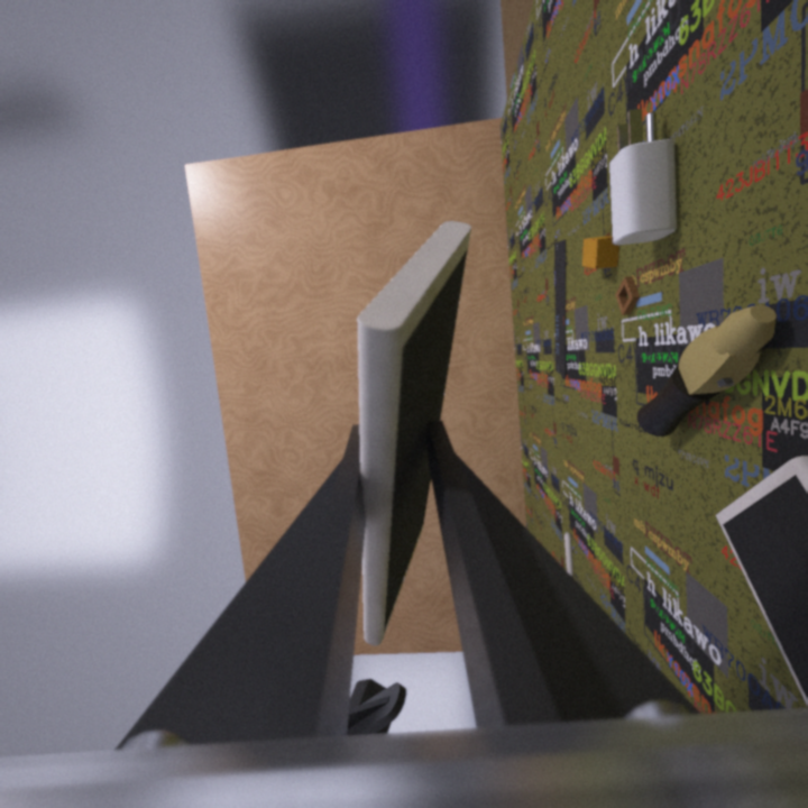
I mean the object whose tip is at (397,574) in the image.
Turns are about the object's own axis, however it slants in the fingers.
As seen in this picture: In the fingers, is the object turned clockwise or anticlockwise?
Clockwise
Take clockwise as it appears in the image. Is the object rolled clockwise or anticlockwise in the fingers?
Clockwise
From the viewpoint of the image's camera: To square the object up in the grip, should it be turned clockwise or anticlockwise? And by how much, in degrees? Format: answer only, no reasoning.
Anticlockwise, 22°
